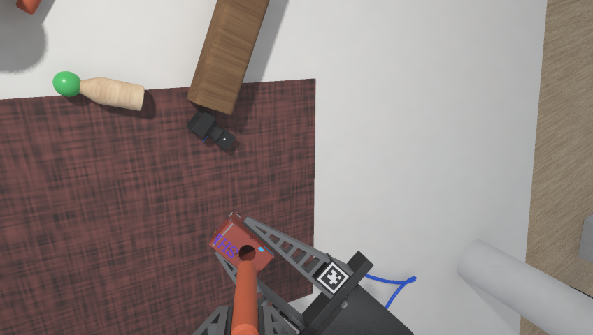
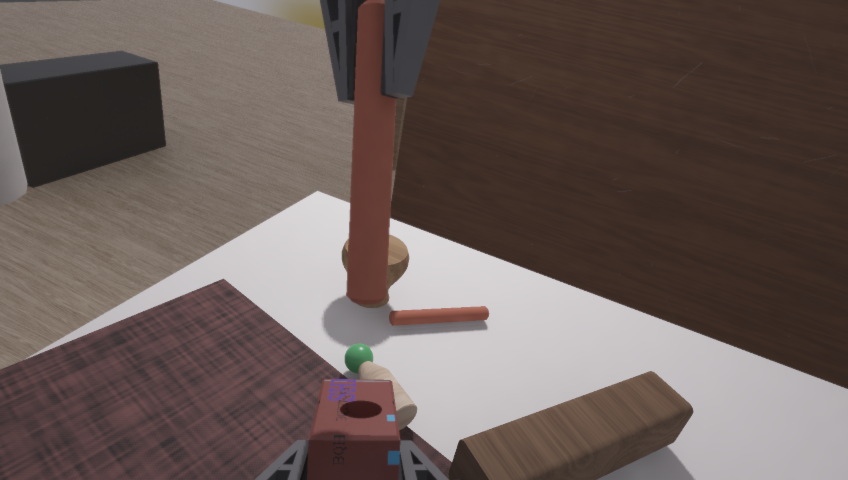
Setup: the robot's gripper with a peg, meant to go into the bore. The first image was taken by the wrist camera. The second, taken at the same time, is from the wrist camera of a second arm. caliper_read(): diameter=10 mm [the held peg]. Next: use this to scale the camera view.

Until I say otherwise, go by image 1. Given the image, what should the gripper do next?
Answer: It's lined up and straight, so slide it straight in.
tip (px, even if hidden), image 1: (246, 268)
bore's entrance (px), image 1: (247, 253)
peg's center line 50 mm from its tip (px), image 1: (245, 311)
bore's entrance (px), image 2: (361, 409)
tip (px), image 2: (366, 301)
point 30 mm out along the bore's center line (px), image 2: (366, 293)
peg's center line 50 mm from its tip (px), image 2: (375, 96)
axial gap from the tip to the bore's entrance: 28 mm
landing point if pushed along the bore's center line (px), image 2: (361, 409)
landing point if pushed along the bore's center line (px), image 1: (247, 253)
